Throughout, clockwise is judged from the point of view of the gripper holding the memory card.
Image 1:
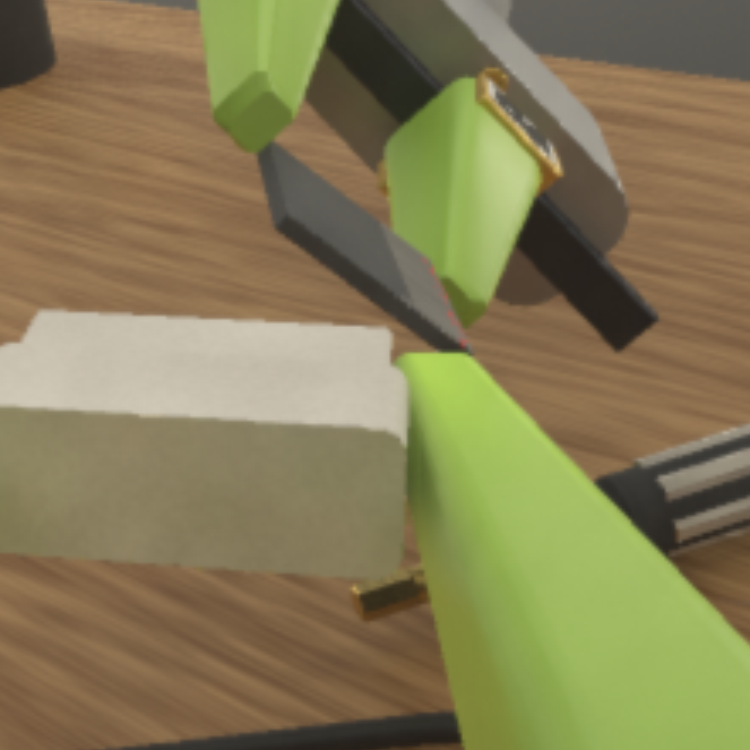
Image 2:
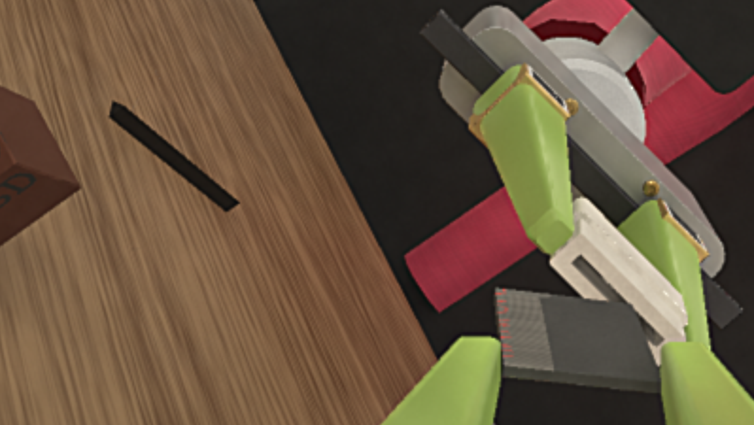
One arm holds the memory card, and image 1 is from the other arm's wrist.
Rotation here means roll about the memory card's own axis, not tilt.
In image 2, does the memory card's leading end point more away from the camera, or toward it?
Away

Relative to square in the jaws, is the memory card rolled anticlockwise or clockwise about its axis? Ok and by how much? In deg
8° clockwise

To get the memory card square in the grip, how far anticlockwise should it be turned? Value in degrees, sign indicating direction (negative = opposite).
8
